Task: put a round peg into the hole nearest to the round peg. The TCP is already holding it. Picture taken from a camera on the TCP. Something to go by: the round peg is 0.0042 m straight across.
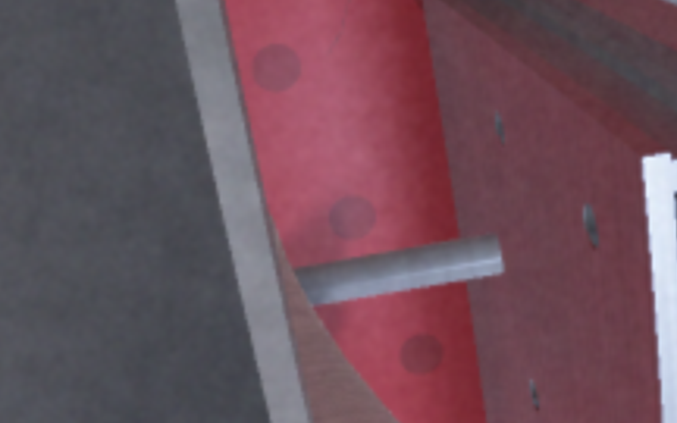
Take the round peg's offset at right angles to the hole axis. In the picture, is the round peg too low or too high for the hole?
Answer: It's too low in the picture.

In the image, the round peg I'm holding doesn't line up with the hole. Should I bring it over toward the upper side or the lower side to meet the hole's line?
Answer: upper

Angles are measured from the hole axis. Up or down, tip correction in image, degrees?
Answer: Up 2°

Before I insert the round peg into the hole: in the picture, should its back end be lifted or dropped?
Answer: Dropped
